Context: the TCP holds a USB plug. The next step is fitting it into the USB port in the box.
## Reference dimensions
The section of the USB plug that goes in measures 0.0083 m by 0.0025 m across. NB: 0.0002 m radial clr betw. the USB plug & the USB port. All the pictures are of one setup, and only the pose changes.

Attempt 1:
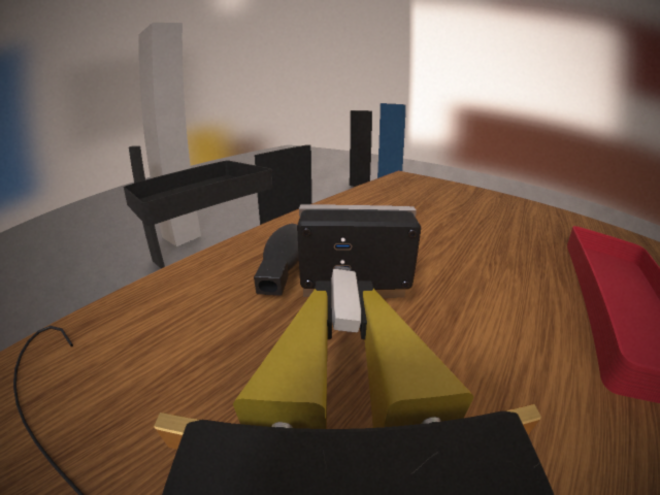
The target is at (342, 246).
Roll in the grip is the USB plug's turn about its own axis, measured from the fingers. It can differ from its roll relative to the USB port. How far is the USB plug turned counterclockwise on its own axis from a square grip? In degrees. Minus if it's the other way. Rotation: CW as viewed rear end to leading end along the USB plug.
-9
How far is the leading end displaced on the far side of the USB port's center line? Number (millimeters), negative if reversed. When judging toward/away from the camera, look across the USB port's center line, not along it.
3
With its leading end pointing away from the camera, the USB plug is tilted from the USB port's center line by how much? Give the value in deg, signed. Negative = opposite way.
2
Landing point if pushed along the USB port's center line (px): (342, 251)

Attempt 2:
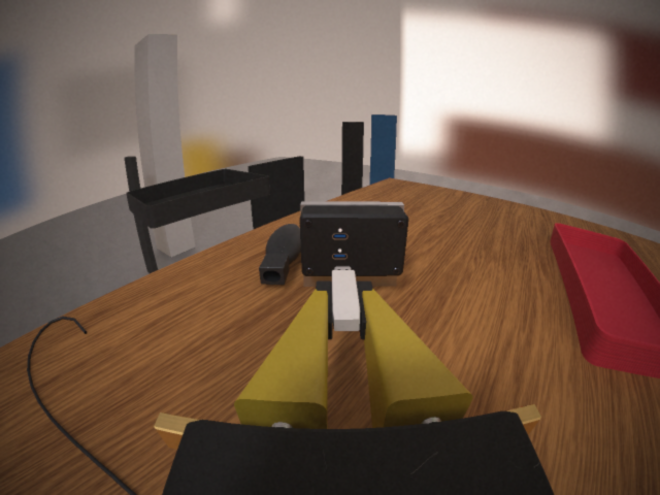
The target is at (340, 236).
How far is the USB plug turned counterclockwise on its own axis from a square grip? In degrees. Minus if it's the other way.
0
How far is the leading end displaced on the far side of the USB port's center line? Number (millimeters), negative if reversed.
0
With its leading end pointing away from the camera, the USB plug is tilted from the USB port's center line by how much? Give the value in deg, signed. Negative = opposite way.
0
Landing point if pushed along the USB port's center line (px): (340, 236)

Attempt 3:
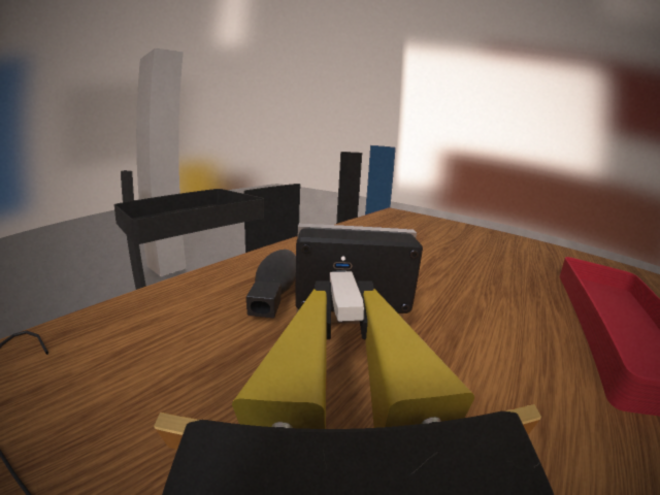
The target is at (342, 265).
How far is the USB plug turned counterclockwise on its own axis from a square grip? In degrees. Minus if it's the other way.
0
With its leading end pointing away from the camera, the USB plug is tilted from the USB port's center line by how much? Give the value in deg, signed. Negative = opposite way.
4
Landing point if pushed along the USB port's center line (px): (338, 266)

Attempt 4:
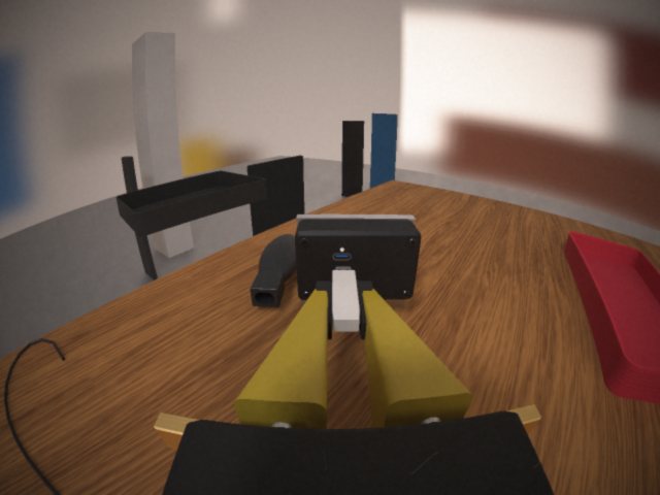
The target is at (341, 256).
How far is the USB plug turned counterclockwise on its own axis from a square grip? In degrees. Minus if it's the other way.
0
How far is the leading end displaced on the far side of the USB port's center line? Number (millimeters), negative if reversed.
0
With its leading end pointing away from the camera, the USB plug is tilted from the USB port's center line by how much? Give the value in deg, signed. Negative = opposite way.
0
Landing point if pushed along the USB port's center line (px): (342, 256)

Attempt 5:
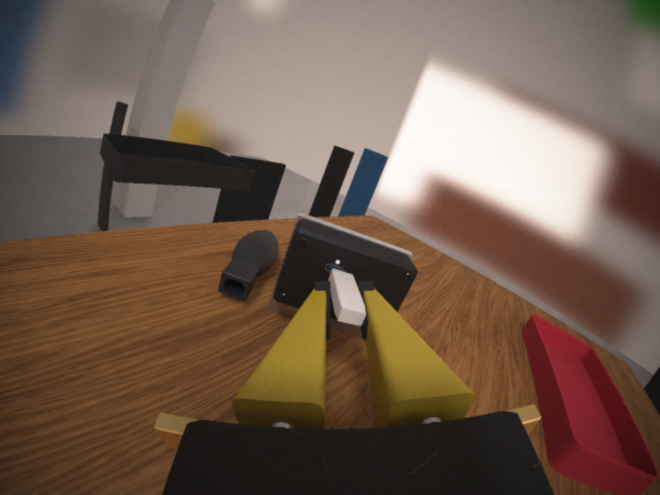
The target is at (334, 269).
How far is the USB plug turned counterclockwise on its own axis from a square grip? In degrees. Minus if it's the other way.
-18
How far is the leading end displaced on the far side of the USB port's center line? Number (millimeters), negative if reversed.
1
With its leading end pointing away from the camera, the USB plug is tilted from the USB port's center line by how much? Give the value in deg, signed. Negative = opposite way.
3
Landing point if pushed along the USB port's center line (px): (338, 270)

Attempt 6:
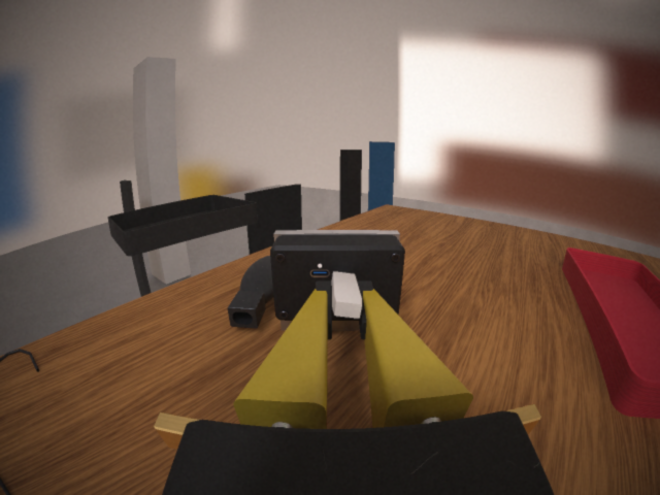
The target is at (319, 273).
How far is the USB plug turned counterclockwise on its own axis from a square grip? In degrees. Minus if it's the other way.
-8
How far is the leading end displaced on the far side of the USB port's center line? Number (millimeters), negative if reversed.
1
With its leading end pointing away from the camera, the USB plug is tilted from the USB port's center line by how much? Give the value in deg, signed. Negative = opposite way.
7
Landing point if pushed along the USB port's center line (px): (342, 274)

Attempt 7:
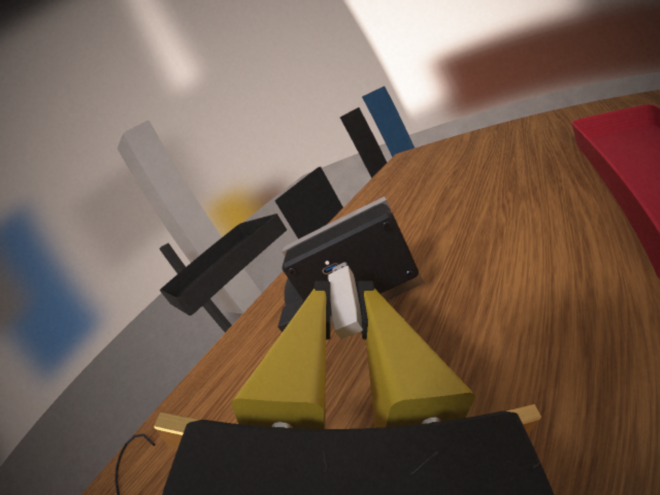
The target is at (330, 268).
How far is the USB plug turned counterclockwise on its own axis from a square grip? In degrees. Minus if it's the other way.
29
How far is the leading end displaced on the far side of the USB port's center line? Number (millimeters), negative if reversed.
-9
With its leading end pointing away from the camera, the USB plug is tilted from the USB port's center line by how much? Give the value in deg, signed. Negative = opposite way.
-5
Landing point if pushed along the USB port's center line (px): (338, 253)
